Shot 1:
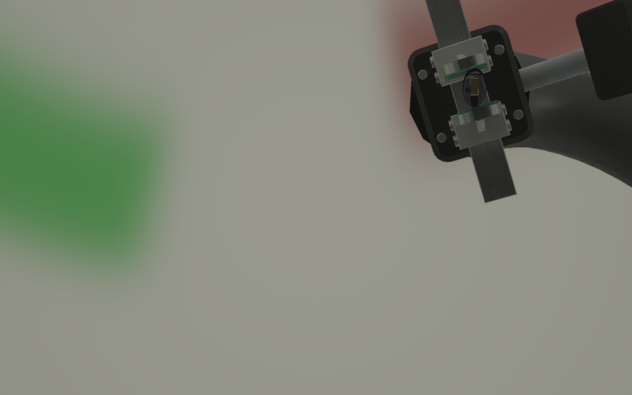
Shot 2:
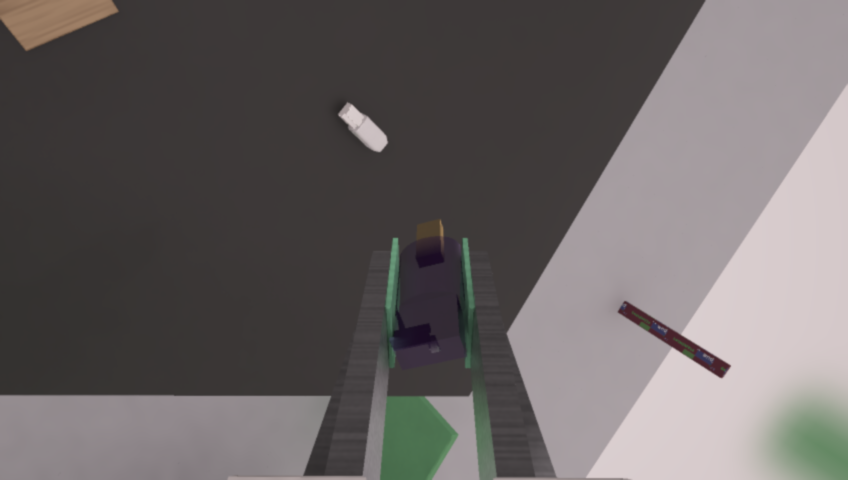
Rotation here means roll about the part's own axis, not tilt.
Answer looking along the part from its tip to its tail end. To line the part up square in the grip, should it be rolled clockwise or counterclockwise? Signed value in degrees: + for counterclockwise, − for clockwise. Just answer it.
+17

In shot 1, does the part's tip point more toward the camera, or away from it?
toward
